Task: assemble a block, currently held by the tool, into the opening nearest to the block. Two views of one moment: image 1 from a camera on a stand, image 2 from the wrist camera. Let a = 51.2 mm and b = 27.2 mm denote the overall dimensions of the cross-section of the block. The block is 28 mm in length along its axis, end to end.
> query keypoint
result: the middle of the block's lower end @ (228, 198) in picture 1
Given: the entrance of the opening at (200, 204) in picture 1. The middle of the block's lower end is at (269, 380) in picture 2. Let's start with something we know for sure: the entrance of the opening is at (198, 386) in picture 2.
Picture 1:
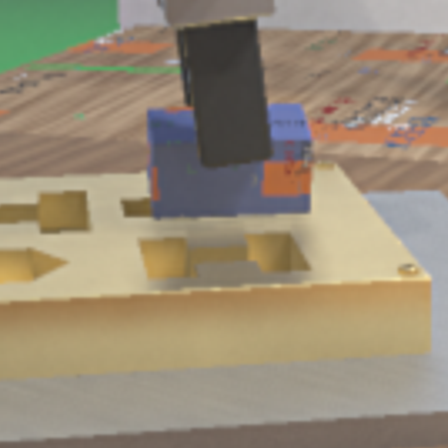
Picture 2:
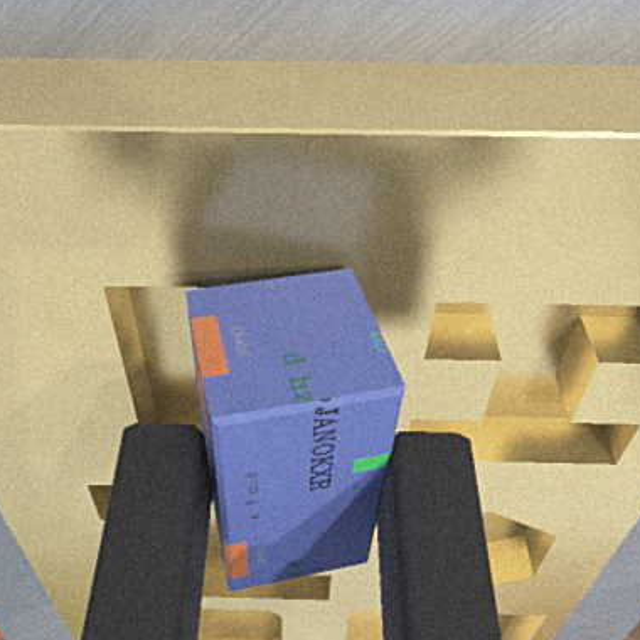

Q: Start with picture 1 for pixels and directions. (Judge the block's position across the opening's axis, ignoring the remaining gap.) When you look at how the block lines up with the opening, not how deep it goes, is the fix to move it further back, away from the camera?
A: Yes
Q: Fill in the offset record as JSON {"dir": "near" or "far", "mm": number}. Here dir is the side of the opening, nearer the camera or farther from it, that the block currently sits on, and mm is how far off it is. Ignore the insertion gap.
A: {"dir": "near", "mm": 13.8}
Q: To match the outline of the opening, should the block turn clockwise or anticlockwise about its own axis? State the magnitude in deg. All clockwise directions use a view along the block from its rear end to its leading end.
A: anticlockwise, 1°
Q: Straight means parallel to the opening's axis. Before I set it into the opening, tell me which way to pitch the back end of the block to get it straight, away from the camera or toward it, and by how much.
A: Away from the camera by 15°
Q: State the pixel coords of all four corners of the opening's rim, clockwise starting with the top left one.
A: (120, 199), (272, 192), (284, 210), (124, 218)
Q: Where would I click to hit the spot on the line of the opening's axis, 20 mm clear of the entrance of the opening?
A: (199, 146)
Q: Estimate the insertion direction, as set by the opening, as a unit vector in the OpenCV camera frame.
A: [0.00, 0.98, 0.20]
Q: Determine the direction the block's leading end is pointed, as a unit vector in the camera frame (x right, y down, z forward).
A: [-0.04, 0.90, 0.43]
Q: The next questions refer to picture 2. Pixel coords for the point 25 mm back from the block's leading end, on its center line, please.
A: (301, 492)
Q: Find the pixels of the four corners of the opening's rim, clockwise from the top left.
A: (103, 285), (267, 288), (271, 462), (147, 459)
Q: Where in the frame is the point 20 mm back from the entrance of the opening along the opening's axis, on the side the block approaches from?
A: (186, 469)
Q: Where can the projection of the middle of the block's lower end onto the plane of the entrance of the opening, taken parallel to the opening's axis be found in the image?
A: (270, 361)
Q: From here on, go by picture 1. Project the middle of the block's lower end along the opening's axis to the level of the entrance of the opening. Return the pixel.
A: (228, 213)
